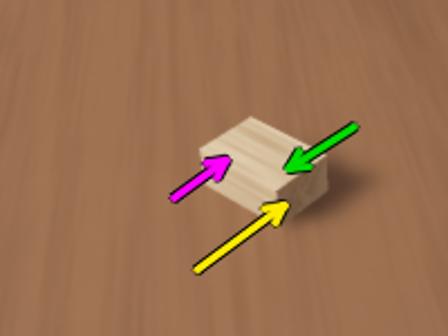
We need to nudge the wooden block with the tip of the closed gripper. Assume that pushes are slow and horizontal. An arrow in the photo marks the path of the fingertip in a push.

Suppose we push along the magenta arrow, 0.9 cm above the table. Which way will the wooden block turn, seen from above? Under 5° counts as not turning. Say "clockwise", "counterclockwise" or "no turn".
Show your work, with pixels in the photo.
The push goes from [173, 198] to [226, 160].
In the photo, it goes mostly right.
The center of mass is at [264, 169]. Projected to the push's height, it's at [264, 164].
The push's line passes above the center of mass.
Pushing right, above the center of mass, turns it clockwise.
Answer: clockwise
